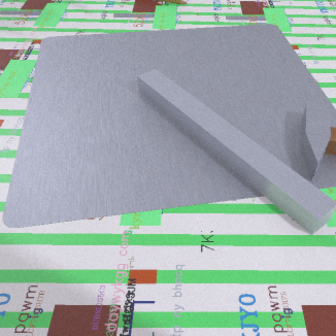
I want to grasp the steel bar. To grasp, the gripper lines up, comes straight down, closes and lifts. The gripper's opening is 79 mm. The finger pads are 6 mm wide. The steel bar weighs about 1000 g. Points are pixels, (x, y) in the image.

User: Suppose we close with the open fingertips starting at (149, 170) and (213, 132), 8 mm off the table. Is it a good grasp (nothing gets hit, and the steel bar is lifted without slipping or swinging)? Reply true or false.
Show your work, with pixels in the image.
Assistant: Way in: a finger hits the steel bar at (216, 123).
Answer: false
